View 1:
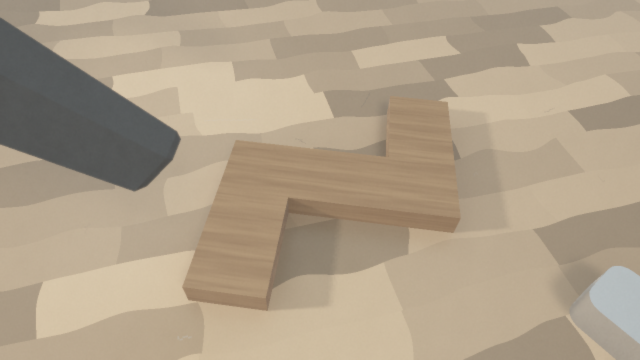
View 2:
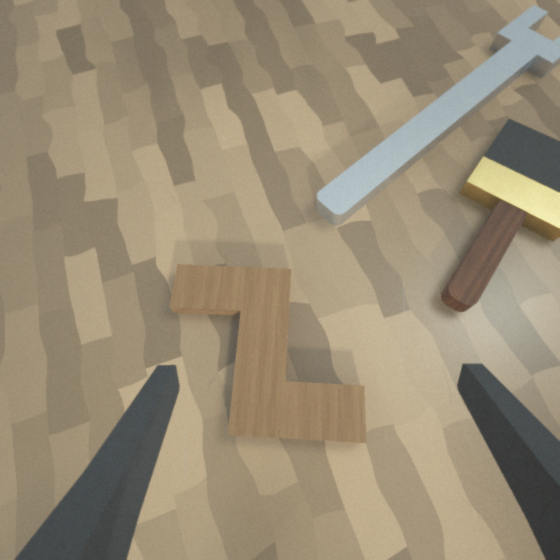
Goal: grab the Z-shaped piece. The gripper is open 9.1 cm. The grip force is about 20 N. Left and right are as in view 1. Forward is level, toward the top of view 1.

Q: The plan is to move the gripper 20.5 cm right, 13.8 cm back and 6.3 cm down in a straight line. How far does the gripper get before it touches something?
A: All the way
